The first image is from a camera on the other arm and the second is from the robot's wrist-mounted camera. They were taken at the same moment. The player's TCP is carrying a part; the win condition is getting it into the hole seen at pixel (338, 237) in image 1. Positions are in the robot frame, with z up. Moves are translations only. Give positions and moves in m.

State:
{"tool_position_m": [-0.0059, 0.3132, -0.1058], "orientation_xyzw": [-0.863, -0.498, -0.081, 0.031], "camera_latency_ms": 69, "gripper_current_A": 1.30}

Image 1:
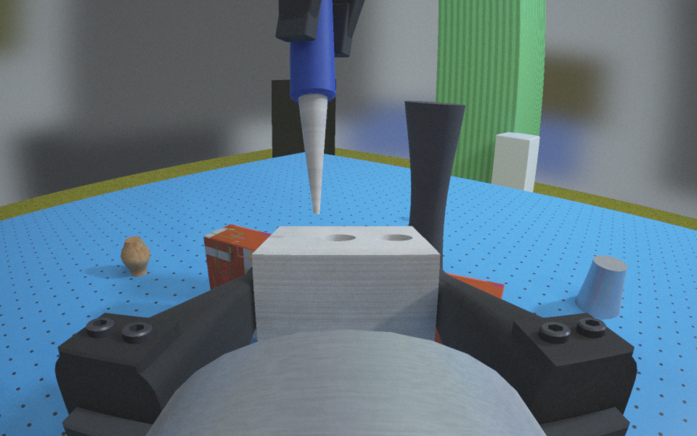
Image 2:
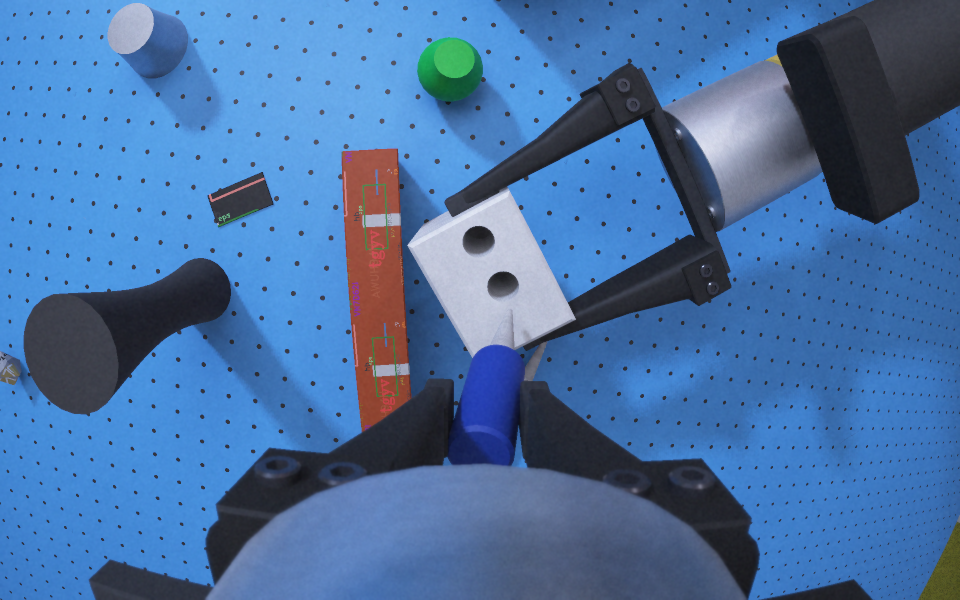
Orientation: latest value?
[-0.863, -0.498, -0.081, 0.031]

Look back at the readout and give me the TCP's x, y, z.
[-0.0059, 0.3132, -0.1058]

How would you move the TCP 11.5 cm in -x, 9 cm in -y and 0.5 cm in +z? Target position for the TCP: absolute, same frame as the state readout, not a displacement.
[-0.1209, 0.2232, -0.1008]
